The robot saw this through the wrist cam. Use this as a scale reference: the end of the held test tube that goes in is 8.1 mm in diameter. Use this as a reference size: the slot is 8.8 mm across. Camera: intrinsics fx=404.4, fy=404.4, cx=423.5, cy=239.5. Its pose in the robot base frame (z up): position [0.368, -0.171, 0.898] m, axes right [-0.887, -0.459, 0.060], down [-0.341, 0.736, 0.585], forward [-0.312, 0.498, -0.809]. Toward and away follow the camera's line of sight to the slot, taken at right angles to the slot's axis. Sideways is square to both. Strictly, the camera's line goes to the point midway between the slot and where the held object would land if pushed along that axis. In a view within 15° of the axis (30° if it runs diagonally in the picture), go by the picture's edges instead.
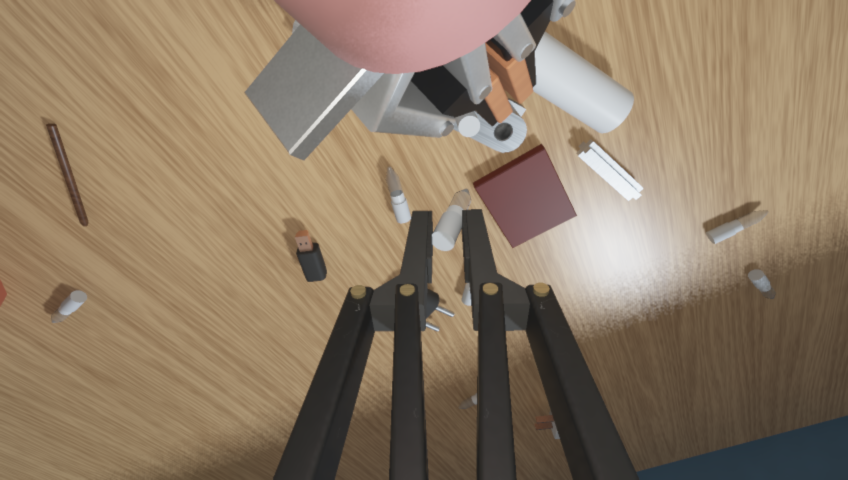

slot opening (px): (503, 132)
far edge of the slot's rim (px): (506, 139)
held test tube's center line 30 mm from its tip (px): (447, 229)
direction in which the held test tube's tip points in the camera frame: [0.32, -0.62, 0.72]
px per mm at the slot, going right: 2.1
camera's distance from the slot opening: 21.6 cm
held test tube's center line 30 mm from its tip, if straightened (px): (477, 227)
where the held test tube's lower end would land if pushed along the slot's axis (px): (456, 158)

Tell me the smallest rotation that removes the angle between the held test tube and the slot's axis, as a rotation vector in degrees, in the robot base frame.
[15, -18, 0]

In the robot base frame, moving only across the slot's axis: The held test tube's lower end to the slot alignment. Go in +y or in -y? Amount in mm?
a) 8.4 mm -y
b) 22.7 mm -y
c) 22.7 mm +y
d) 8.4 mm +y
b

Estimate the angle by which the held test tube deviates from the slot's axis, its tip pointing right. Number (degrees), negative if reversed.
+22

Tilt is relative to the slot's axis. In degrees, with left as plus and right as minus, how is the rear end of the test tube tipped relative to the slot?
+22°
